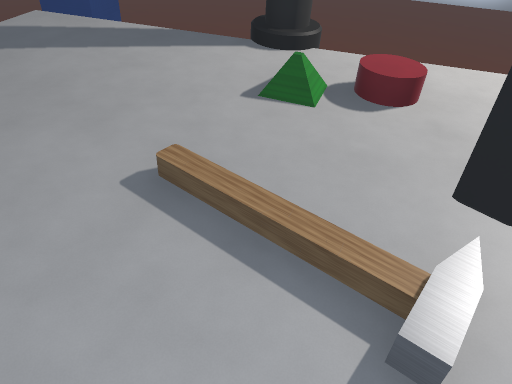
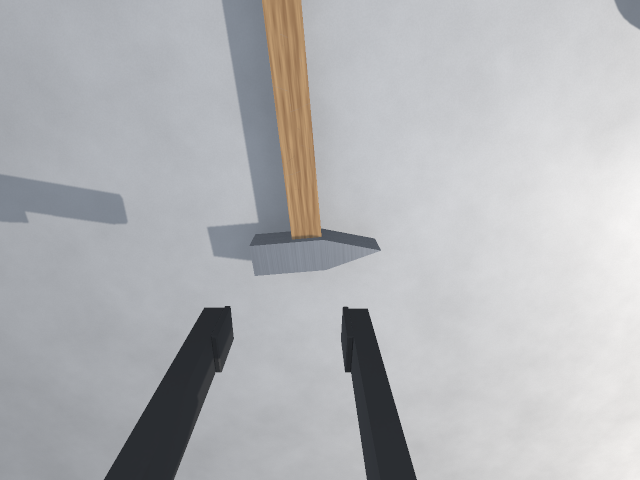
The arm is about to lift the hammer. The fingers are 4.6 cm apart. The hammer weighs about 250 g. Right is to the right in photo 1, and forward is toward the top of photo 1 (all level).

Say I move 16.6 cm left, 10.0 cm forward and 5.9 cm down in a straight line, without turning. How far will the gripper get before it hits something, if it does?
All the way
